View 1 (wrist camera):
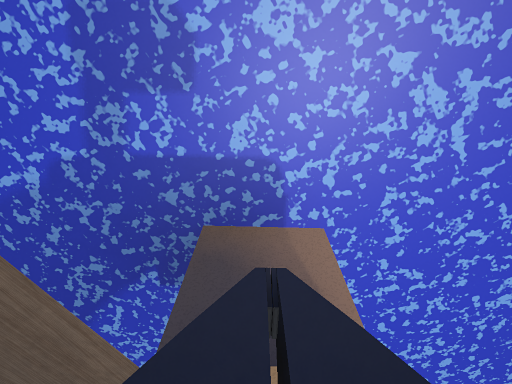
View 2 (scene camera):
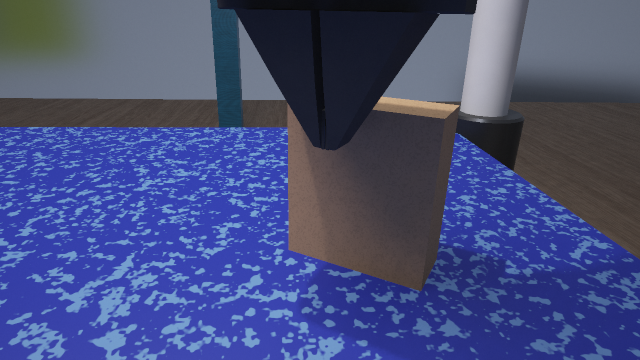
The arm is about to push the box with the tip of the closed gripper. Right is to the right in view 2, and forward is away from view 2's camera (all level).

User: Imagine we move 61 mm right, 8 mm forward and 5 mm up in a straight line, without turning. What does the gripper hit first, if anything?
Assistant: The box
